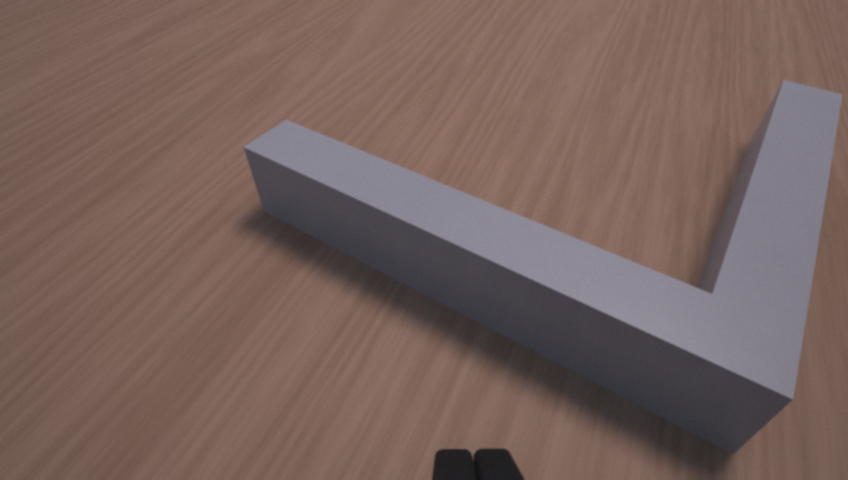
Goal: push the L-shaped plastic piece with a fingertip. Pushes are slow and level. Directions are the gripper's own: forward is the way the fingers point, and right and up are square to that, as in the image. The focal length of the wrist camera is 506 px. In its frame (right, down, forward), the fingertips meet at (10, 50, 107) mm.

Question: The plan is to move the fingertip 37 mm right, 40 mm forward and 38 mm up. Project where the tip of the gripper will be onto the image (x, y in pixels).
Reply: (588, 276)

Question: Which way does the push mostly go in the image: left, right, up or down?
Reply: up

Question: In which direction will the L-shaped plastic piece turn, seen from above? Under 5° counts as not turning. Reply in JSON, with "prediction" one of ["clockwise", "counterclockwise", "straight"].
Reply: {"prediction": "straight"}

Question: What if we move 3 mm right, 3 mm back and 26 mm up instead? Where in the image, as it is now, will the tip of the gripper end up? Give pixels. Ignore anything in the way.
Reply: (486, 358)
